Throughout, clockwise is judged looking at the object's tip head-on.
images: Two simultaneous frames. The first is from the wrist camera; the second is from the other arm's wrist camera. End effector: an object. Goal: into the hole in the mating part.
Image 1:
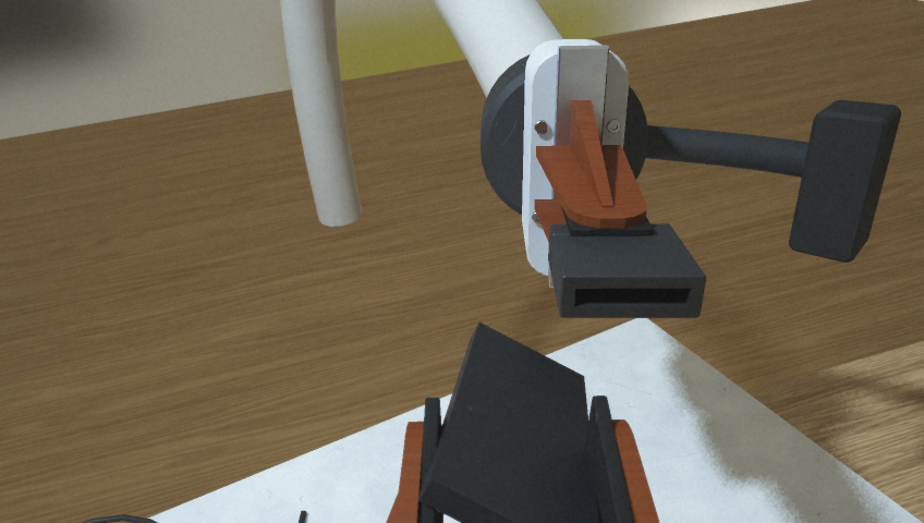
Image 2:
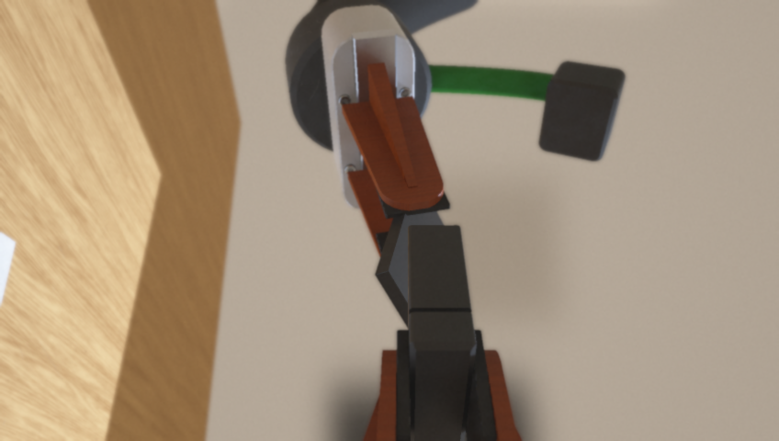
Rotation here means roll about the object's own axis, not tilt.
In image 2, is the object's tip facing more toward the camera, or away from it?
toward

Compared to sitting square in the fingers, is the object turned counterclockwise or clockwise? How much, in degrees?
counterclockwise, 27°
